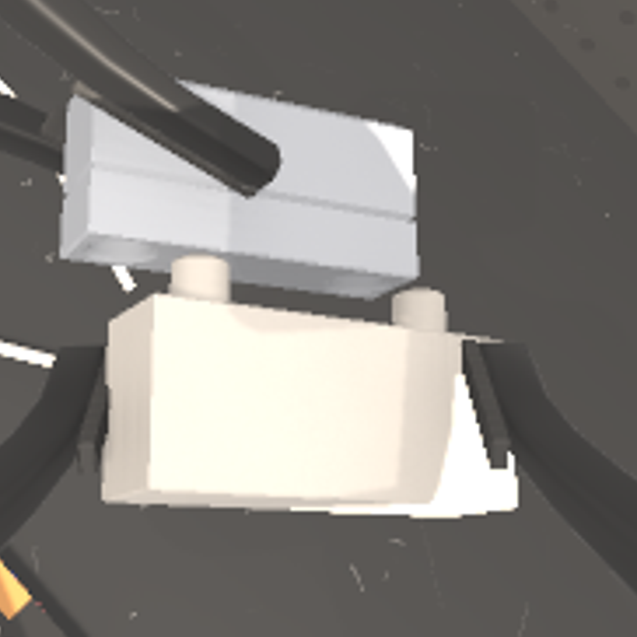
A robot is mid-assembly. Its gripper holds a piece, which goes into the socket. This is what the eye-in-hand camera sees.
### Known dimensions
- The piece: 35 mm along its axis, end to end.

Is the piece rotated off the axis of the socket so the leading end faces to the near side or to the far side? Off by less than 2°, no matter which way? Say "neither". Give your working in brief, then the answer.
If it were straight, the piece would be seen about 73° from end-on
It's seen about 73° from end-on
Its tail end leans 73 - 73 = 0°
Answer: neither
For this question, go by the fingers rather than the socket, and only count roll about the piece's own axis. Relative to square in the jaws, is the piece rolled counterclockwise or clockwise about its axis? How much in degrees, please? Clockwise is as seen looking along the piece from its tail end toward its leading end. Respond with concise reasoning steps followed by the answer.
Across its leading end, its midline runs from (174, 257) to (438, 298)
Square in the fingers, that would run from (162, 280) to (467, 277)
So it's rolled about 30° clockwise
Answer: clockwise, 30°
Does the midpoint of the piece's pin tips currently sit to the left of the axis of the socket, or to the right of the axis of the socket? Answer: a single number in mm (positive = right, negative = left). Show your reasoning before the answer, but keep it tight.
Leading end at (314, 279), socket at (244, 269)
Gap along the axis ≈ 0.1 mm
Pushed straight in, it lands at (314, 278)
Its miss has a component of 69.9 px right
Scale that way ≈ 6.43 px/mm
Offset = 69.9 / 6.43 = 10.9 mm
Answer: 10.9
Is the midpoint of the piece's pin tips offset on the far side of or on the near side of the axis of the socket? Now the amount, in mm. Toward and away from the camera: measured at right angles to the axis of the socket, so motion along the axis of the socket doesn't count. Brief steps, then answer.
Leading end at (314, 279), socket at (244, 269)
Gap along the axis ≈ 0.1 mm
Pushed straight in, it lands at (314, 278)
Its miss has a component of 9.7 px to the far side
Scale that way ≈ 1.87 px/mm
Offset = 9.7 / 1.87 = 5.2 mm
Answer: far side, 5.2 mm
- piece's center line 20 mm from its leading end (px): (316, 404)
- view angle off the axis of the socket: 73°
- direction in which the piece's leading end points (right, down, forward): [-0.01, -0.96, 0.29]
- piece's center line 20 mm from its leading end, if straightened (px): (316, 404)
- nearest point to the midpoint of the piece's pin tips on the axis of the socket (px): (244, 270)
